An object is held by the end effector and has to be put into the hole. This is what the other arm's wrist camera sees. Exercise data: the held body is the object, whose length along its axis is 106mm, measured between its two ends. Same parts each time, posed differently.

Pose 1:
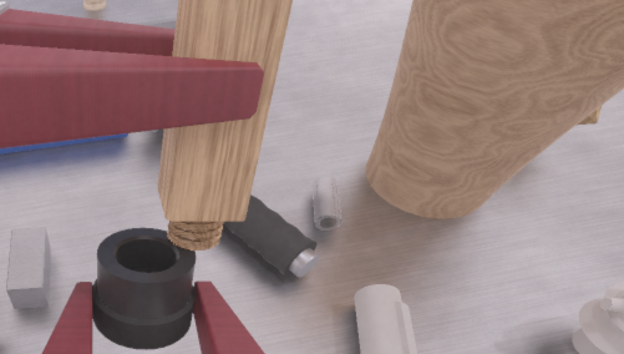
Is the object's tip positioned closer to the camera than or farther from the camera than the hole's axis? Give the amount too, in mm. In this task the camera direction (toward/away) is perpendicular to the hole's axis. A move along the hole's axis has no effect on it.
Farther, 10 mm

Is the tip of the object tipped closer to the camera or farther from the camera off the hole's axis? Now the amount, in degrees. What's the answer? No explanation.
Closer, 1°

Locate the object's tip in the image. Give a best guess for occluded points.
[193, 237]

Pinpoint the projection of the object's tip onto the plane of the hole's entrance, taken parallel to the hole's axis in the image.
[193, 238]

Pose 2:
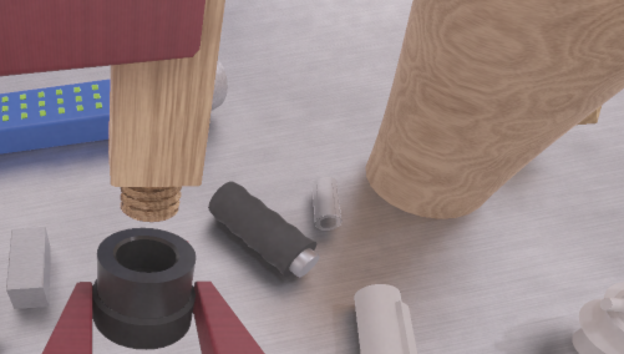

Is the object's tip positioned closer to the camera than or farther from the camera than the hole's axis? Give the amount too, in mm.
0 mm

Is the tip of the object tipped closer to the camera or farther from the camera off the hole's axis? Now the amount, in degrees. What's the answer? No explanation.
0°

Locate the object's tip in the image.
[149, 208]

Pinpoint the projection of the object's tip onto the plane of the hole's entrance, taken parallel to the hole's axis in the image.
[146, 253]

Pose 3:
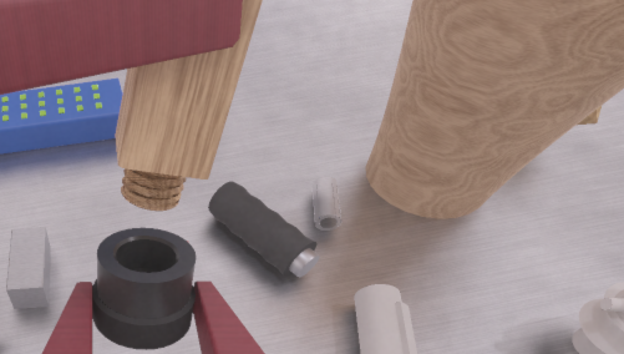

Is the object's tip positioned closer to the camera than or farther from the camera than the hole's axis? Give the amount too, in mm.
0 mm

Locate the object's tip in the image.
[149, 196]

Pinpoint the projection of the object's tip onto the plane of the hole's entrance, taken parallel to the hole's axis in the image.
[145, 253]

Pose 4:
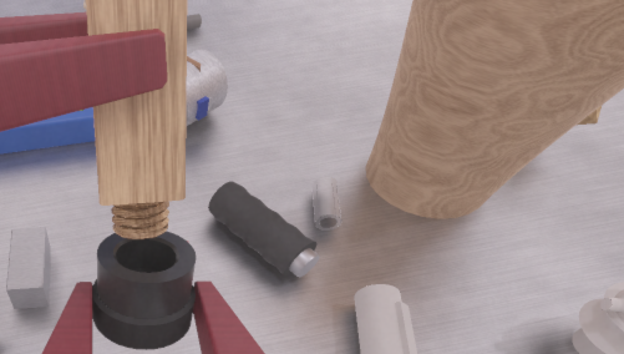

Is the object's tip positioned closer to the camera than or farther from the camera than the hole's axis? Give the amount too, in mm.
Farther, 2 mm

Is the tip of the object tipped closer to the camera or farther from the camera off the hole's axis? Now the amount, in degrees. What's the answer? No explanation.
Closer, 7°

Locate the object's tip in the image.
[140, 228]

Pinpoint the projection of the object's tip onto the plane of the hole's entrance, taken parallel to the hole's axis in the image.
[139, 248]

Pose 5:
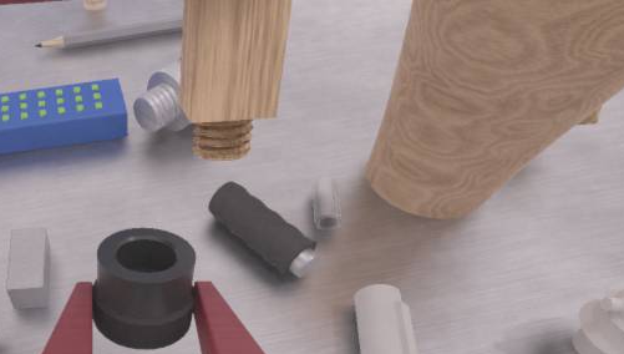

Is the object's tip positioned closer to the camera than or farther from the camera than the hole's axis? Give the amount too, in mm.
Farther, 19 mm

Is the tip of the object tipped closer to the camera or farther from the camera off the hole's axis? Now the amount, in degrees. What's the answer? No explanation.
Closer, 3°

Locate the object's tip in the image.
[220, 151]

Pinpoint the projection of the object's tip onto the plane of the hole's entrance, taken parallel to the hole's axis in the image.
[208, 224]

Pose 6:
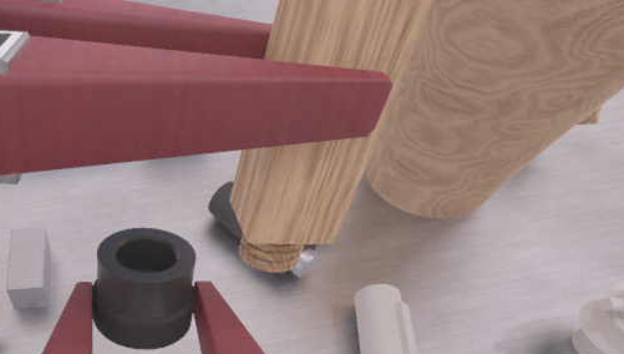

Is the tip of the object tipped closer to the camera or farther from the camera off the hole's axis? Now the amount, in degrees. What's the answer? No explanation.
Farther, 2°

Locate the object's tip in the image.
[267, 255]

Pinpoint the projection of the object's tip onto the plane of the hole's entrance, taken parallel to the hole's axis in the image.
[264, 265]

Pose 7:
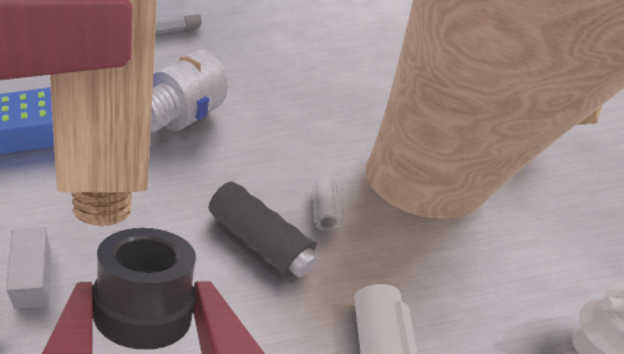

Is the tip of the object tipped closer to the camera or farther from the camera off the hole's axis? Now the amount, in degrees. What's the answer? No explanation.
Farther, 2°

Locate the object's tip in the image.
[102, 211]

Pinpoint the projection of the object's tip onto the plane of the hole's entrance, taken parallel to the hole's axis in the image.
[102, 252]

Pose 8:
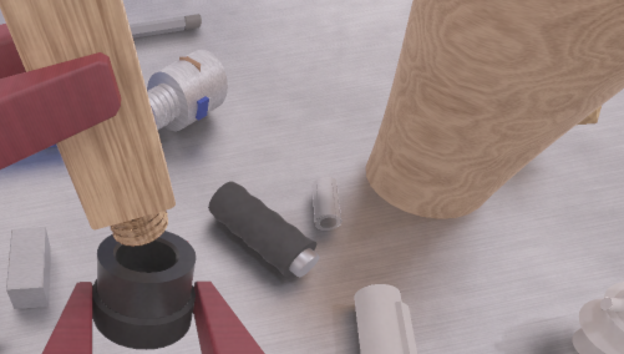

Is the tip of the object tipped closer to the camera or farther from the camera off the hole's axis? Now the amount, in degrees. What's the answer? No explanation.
Farther, 10°

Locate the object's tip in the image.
[141, 227]

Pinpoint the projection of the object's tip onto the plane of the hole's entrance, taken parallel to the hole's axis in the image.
[139, 252]
